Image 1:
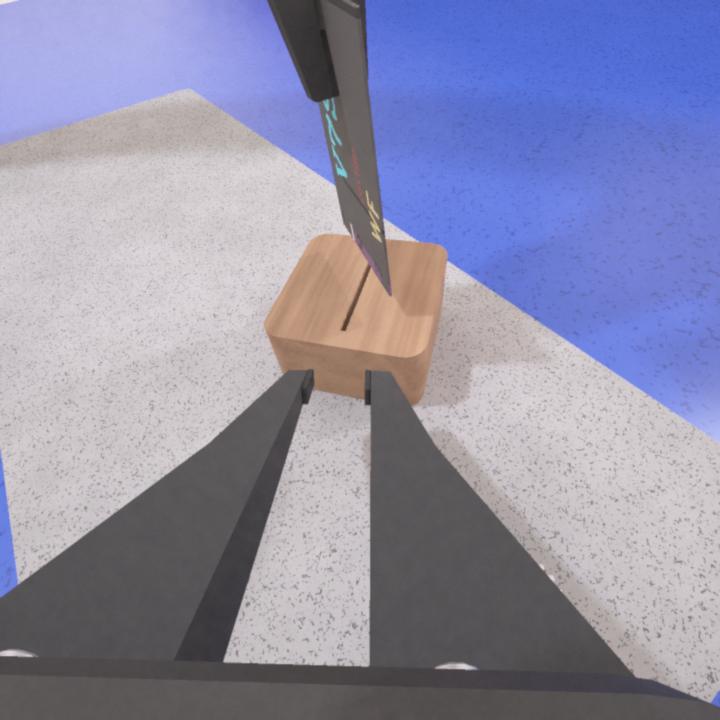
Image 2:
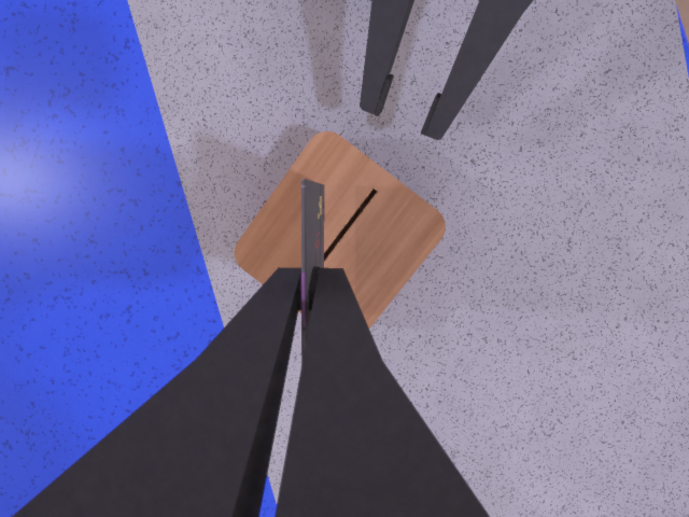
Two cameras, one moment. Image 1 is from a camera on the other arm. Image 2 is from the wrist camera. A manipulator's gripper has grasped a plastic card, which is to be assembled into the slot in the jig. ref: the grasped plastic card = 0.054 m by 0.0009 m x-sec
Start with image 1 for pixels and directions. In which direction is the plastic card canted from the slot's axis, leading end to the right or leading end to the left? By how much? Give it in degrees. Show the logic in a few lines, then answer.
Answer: Leading end at (365, 256)
50 mm back along its center line: (344, 134)
If it were straight, that would be at (354, 130)
The difference has a component of 9.9 px to the left
At about 3.09 px/mm, that's 9.9 / 3.09 = 3.2 mm
Its back end leans asin(3.2 / 50) = 4° that way, so its leading end points to the right
=> 4 degrees right

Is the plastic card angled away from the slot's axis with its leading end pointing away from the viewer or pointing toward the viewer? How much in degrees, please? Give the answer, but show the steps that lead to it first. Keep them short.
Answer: If it were straight, the plastic card would be seen about 53° from end-on
It's seen about 51° from end-on
Its back end leans 53 - 51 = 2° toward the viewer, so its leading end points away from the viewer
=> 2 degrees away

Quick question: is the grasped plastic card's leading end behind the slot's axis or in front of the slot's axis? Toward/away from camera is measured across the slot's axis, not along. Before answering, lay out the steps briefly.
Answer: Leading end at (365, 256), slot at (361, 284)
Gap along the axis ≈ 11.7 mm
Pushed straight in, it lands at (367, 278)
Its miss has a component of 5.9 px away from the viewer
Scale that way ≈ 1.49 px/mm
Offset = 5.9 / 1.49 = 4.0 mm
=> behind

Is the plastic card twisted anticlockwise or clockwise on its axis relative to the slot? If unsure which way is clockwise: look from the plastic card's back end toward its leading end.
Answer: anticlockwise
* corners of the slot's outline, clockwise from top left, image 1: (374, 246), (378, 247), (345, 329), (340, 329)
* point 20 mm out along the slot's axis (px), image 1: (357, 246)
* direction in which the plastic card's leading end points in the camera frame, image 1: [0.14, 0.58, 0.80]
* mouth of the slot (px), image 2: (335, 242)
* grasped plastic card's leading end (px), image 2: (323, 252)
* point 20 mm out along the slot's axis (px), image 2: (330, 247)
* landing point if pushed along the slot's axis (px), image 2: (326, 248)
